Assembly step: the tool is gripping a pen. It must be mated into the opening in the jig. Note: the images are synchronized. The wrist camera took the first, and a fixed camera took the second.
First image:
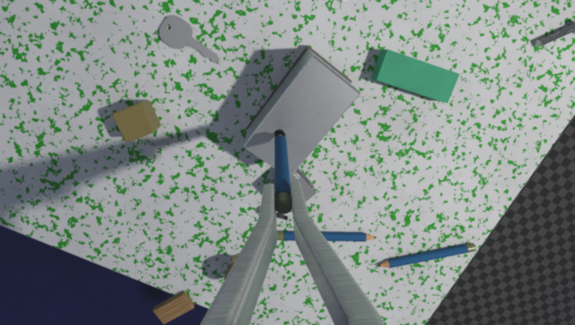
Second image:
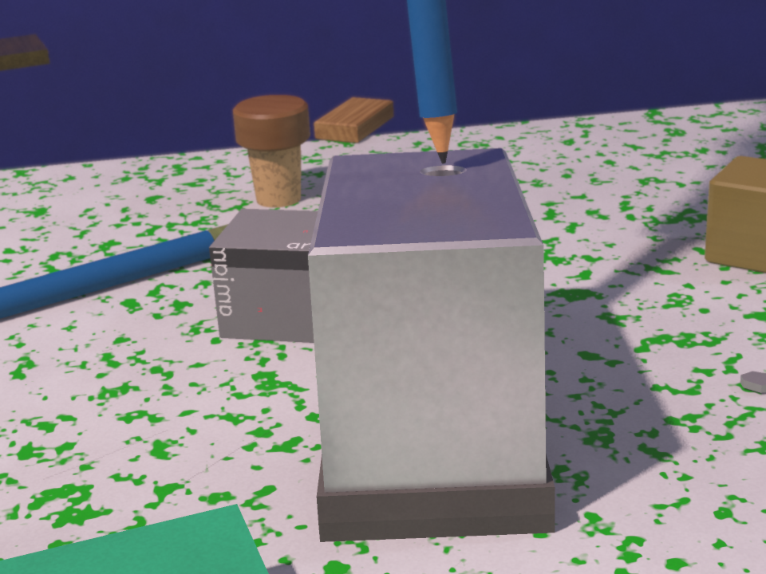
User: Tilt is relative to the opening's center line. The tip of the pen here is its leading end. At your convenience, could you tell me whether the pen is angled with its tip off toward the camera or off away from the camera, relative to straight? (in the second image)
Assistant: Toward
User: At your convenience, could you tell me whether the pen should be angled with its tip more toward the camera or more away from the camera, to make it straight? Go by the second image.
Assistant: Away
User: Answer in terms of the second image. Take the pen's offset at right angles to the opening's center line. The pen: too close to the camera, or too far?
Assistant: Too close
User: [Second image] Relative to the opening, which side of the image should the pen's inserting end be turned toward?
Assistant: Left
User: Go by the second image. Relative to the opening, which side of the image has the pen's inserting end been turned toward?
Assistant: Right
